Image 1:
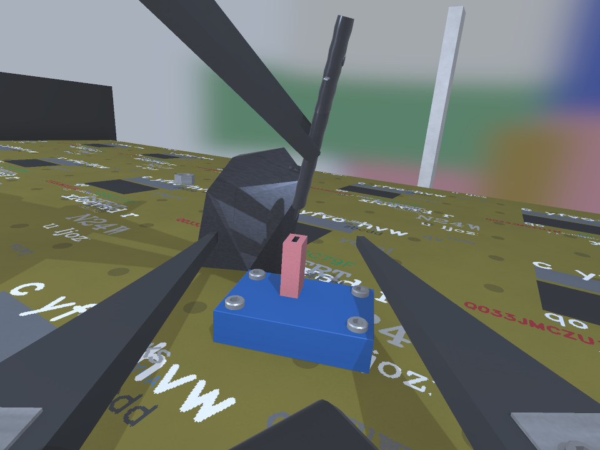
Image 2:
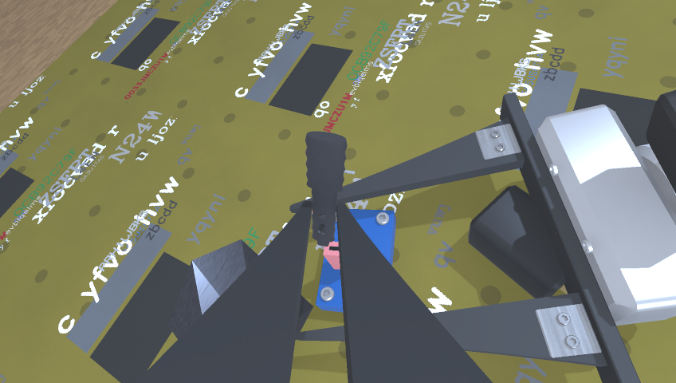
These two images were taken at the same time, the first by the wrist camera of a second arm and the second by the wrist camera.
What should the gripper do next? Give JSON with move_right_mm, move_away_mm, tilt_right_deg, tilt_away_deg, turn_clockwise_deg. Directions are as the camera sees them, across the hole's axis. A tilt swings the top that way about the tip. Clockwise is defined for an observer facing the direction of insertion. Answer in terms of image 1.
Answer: {"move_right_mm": 0.6, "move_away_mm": -4.1, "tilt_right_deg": -9, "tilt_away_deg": 16, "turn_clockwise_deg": 0}

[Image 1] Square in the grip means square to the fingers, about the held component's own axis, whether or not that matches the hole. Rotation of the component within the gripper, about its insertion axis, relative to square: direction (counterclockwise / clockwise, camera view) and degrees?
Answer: clockwise, 10°
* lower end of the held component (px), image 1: (295, 217)
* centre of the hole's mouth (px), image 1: (295, 239)
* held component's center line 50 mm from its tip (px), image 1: (331, 77)
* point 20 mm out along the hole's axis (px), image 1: (299, 185)
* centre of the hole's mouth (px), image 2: (335, 248)
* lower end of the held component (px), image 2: (323, 245)
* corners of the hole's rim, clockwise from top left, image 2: (329, 246), (341, 247), (341, 250), (329, 249)
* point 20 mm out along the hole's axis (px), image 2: (324, 231)
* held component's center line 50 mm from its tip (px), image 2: (325, 169)
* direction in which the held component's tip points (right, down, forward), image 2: [-0.05, 0.64, 0.77]
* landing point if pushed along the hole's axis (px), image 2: (327, 250)
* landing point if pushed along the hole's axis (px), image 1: (294, 235)

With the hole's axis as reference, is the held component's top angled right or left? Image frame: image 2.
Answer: right

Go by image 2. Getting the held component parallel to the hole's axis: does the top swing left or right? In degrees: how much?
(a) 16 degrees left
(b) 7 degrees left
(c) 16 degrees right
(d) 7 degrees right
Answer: a

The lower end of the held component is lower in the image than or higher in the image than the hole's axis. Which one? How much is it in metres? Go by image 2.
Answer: lower, 0.001 m

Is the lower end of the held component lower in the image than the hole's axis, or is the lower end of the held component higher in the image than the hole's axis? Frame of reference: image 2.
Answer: lower
